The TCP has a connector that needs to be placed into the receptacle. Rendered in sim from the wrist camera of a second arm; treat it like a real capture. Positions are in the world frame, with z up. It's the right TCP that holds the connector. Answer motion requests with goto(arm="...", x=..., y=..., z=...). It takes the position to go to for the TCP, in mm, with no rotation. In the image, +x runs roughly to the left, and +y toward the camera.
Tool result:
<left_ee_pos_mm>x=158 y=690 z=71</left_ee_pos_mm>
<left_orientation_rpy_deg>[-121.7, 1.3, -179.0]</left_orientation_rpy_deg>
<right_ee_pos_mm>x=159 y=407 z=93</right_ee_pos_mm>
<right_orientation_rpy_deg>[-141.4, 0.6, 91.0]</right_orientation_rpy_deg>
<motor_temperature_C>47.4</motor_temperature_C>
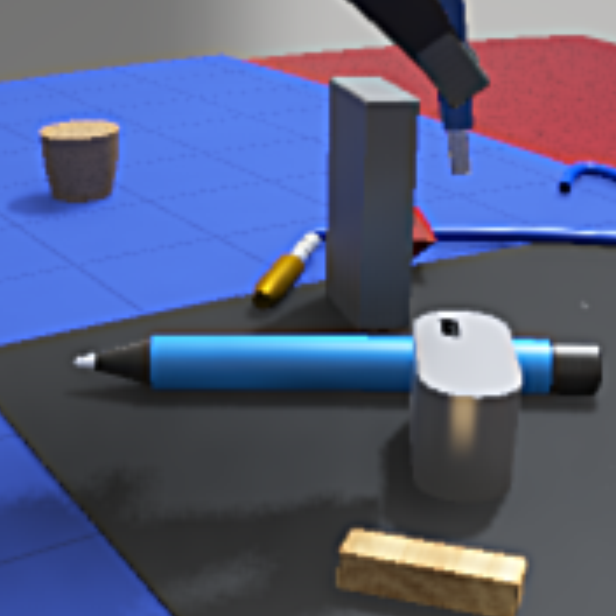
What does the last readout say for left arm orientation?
[-121.7, 1.3, -179.0]
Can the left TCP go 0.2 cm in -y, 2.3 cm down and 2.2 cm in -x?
goto(arm="left", x=136, y=688, z=48)
